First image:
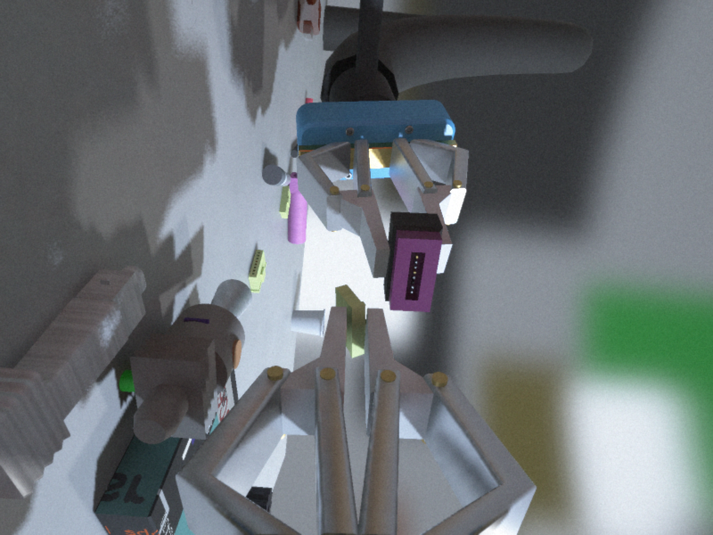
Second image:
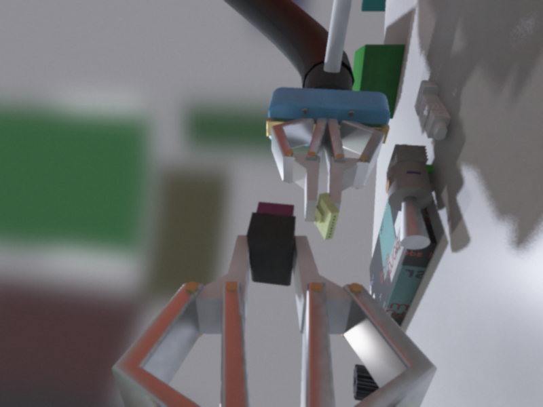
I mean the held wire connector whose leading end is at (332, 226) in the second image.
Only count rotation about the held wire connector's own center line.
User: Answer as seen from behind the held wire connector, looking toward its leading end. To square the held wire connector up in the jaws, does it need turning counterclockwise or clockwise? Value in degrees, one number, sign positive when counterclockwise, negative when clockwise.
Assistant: -2.9
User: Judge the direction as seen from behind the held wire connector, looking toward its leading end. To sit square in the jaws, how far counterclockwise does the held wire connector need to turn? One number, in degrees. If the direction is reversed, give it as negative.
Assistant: -2.9
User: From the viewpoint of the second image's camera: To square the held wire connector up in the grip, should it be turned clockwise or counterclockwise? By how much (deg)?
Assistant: Counterclockwise, 2.9°
